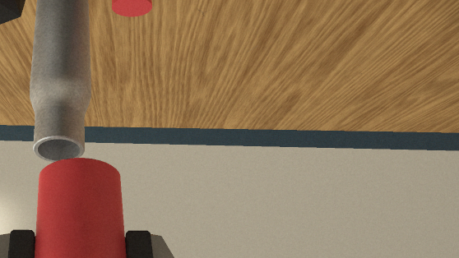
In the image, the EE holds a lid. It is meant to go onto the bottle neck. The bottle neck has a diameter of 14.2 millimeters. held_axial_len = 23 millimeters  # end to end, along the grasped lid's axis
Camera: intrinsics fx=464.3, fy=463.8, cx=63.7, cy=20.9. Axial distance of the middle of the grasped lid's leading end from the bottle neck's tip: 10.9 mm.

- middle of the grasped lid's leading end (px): [79, 177]
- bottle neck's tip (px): [58, 150]
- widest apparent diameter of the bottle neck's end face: 52 px
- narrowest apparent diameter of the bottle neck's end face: 26 px
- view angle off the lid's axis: 63.8 deg
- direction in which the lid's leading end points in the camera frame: [0.02, -0.71, 0.70]
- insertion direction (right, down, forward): [0.02, -0.71, 0.70]
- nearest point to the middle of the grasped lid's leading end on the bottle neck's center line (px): [57, 188]
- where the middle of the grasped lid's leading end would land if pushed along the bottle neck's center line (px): [79, 138]

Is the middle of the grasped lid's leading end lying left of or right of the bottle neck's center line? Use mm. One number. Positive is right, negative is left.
+5

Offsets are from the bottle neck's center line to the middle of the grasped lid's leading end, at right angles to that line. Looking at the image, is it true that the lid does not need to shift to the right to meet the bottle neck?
Yes

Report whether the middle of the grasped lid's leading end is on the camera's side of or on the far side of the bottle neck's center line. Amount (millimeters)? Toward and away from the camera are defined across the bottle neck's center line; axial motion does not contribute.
6 mm to the camera's side

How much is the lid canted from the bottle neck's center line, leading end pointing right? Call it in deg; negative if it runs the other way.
0.0
